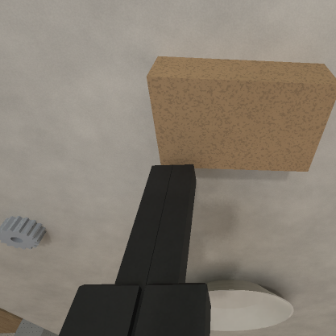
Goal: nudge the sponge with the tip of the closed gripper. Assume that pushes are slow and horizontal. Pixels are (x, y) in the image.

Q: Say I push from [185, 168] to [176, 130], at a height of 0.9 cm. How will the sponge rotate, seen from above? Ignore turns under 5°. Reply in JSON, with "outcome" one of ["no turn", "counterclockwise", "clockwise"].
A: {"outcome": "clockwise"}
